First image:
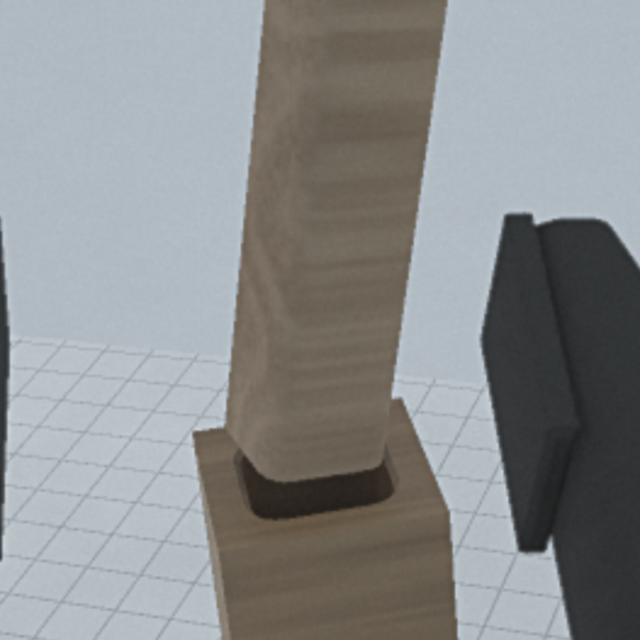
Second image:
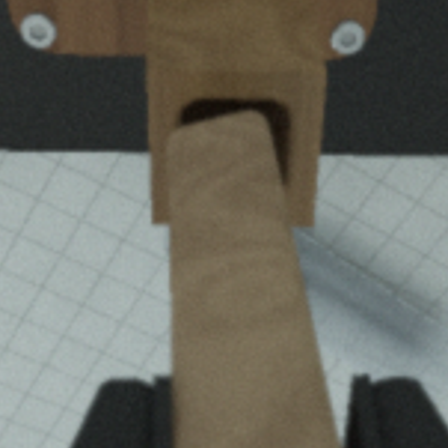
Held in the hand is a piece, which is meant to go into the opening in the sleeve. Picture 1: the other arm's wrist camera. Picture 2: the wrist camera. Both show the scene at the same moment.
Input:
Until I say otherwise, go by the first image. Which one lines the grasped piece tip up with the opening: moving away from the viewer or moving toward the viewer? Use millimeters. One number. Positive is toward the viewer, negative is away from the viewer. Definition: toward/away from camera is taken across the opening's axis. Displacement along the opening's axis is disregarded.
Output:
1
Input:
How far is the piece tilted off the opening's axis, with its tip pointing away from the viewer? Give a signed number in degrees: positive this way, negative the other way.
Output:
-1
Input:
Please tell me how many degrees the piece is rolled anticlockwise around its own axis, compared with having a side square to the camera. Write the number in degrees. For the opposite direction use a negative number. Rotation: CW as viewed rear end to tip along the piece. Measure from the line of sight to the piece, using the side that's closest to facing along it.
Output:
28
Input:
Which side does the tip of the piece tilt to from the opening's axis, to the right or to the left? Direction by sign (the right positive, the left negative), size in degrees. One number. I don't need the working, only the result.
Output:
-11
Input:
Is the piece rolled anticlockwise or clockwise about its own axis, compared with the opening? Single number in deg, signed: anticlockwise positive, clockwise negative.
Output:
15
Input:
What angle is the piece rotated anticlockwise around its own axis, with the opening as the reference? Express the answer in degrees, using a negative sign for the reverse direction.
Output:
15
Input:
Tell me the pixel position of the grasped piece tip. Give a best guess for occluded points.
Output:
(302, 444)
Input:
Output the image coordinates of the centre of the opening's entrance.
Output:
(315, 470)
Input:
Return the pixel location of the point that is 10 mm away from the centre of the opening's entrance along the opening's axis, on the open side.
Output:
(306, 392)
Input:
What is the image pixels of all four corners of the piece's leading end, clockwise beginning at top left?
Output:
(221, 421), (332, 406), (385, 468), (269, 485)
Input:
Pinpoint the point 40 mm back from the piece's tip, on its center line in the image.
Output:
(343, 100)
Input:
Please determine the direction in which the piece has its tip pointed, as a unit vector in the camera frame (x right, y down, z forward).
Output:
[-0.10, 0.87, 0.49]
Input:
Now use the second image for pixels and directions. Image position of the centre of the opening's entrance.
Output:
(235, 152)
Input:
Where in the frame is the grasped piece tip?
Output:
(226, 167)
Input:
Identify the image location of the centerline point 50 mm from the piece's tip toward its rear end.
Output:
(246, 327)
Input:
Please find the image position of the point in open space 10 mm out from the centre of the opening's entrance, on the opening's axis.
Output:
(238, 190)
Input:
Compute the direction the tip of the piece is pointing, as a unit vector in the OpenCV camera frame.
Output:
[-0.09, -0.57, 0.82]
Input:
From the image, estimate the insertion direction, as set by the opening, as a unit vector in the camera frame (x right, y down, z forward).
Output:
[-0.07, -0.72, 0.69]
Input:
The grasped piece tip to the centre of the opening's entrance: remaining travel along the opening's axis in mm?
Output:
3 mm
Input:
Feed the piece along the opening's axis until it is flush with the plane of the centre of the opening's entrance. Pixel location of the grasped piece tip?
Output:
(225, 158)
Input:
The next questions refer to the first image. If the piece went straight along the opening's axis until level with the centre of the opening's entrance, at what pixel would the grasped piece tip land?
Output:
(304, 465)
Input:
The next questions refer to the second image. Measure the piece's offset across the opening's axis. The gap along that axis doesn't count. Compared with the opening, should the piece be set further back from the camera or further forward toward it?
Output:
Further forward
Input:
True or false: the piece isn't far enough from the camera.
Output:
False
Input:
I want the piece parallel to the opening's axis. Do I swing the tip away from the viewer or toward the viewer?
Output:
Toward
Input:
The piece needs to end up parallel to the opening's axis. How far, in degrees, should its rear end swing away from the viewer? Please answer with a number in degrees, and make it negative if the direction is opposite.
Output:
11
